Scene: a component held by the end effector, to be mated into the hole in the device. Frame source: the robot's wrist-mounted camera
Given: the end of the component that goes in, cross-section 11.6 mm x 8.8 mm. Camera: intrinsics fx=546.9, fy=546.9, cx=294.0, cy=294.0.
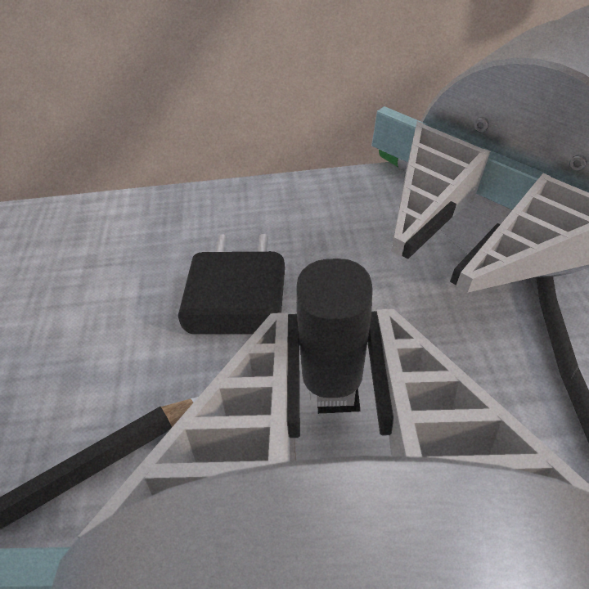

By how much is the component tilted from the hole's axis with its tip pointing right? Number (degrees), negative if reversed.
0.0
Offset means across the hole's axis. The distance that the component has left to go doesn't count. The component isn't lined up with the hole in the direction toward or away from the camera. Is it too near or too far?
Too near
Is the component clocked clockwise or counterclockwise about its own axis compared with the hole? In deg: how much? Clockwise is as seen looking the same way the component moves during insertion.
Clockwise, 1.3°
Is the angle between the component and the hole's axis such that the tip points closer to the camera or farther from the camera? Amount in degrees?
0.0°
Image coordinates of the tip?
(331, 394)
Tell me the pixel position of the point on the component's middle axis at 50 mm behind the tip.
(334, 296)
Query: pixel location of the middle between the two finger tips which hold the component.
(332, 320)
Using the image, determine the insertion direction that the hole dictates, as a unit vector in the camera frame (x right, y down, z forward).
[0.05, 0.54, 0.84]
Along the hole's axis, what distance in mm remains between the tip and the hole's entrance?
10 mm
